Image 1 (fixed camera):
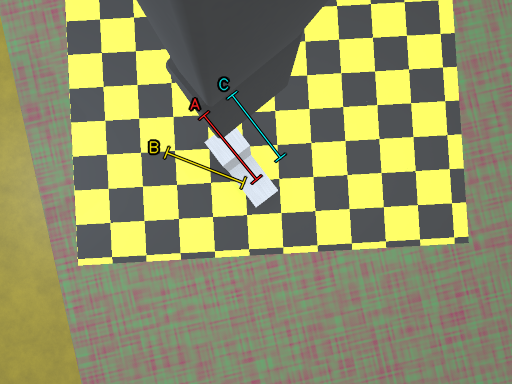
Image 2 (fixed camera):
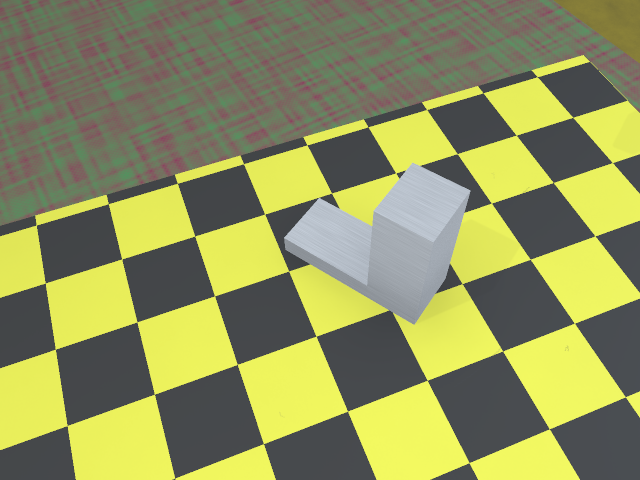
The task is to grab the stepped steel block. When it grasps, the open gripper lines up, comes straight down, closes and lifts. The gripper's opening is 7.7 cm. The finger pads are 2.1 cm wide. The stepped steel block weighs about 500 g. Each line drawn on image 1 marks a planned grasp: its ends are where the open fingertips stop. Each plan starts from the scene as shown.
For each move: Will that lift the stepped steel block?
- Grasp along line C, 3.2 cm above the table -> No
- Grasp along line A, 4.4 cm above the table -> Yes
